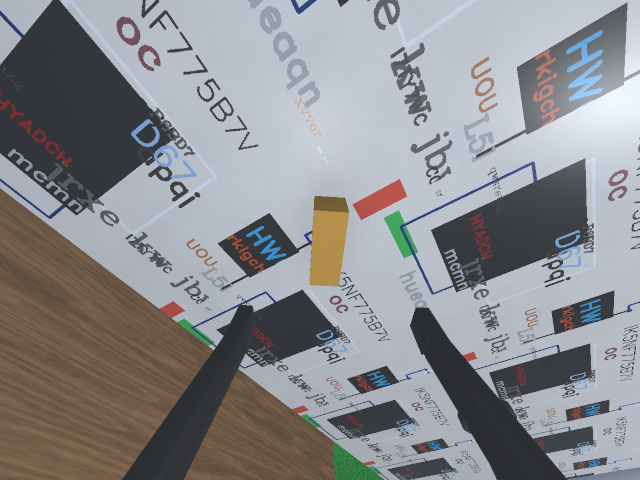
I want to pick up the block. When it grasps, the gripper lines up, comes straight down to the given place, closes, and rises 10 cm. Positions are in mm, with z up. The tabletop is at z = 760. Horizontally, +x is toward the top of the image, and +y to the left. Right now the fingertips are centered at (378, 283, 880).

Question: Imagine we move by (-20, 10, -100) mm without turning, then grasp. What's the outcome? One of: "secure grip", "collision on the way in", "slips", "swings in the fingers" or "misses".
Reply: secure grip

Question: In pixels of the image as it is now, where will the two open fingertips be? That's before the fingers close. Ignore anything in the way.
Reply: (272, 247) and (362, 249)

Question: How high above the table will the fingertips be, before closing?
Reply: 19 mm

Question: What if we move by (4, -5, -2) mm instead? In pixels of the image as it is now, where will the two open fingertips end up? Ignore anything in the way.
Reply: (264, 306) and (422, 308)

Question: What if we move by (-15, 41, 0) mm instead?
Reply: (186, 334) and (336, 335)

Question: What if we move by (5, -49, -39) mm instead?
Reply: (338, 265) and (466, 267)

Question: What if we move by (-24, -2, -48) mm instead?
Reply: (276, 288) and (388, 289)
